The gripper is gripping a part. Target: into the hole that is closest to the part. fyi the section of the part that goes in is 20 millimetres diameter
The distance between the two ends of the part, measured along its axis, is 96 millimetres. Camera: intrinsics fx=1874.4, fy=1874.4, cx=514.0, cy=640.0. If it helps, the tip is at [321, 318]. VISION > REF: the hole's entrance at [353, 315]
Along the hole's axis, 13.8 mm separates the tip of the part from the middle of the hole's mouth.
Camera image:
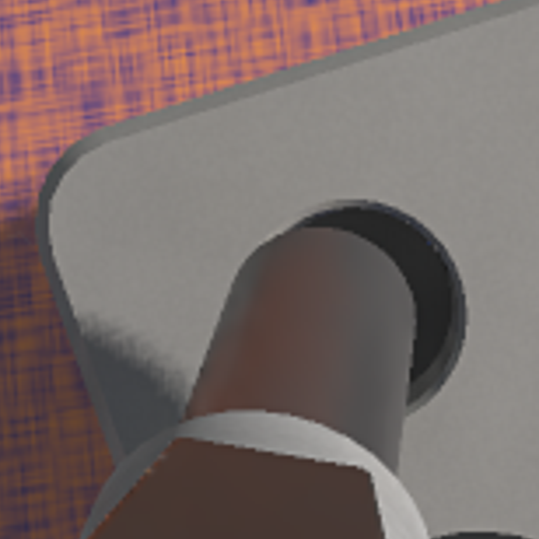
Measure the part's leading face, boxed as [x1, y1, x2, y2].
[227, 227, 415, 404]
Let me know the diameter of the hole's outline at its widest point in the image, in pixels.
216 px
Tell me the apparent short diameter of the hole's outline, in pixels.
210 px
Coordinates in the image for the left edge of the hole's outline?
[246, 315]
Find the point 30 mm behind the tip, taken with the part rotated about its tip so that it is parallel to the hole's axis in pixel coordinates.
[307, 334]
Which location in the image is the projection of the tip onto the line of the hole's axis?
[350, 321]
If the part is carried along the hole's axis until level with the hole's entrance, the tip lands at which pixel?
[326, 312]
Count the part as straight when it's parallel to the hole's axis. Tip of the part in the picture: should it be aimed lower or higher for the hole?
lower
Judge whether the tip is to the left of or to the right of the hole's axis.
left
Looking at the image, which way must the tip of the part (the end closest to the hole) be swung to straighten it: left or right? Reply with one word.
left
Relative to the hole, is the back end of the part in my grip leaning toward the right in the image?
No
